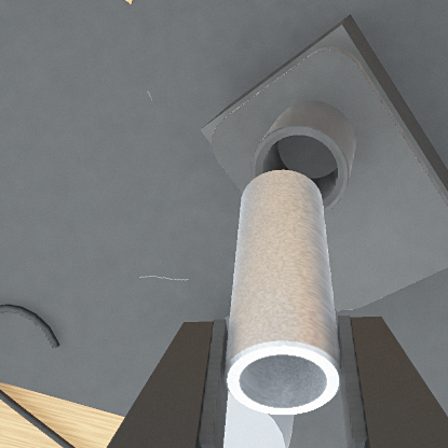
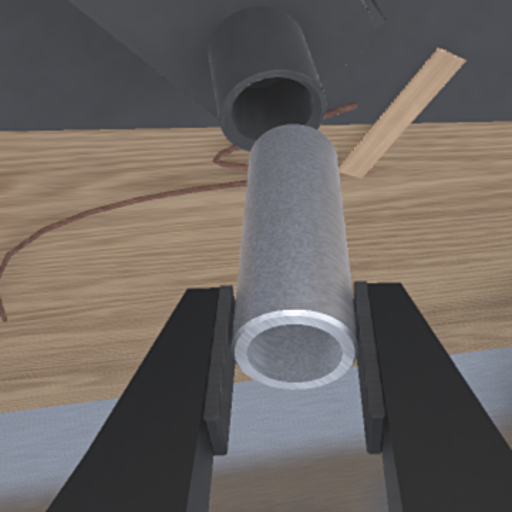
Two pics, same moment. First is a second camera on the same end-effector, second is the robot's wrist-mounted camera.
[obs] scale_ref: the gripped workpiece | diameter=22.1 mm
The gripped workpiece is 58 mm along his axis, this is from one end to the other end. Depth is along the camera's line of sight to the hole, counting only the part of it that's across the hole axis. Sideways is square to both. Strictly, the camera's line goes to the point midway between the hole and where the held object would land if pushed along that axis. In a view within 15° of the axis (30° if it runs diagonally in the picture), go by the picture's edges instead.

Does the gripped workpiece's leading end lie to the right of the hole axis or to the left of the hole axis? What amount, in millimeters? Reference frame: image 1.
Left, 0.8 mm
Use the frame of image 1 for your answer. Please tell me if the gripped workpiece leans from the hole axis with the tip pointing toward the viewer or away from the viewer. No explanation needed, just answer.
Toward
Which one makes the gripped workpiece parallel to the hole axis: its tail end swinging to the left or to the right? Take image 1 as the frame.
Left
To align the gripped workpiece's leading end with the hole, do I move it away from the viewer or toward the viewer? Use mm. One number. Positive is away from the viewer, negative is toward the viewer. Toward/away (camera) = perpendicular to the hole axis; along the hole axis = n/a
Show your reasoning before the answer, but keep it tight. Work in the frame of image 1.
Image 1: tip at [281, 204], hole at [298, 174]
Image 2: tip at [293, 162], hole at [273, 115]
Let g be the gap along the axis, d the offset away from image 1's camera, and s the offset to the right in image 1
s ≈ -0.8 mm
In image 1 it looks 9.4 mm out along the axis: 0.38 g + 0.93 d + 0.01 s = 9.4
In image 2 it looks 12.4 mm out along the axis: 0.67 g - 0.63 d - 0.39 s = 12.4
Solving: g = 19.9 mm, d = 2.0 mm
Answer: -2.0
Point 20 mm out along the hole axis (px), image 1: [287, 200]
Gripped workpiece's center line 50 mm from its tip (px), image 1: [282, 349]
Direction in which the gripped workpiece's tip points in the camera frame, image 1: [0.03, -0.62, 0.78]
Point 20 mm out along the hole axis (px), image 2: [287, 167]
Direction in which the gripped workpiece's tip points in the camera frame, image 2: [0.03, -0.62, 0.78]
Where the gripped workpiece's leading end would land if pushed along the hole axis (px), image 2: [279, 110]
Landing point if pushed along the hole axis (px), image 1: [293, 178]
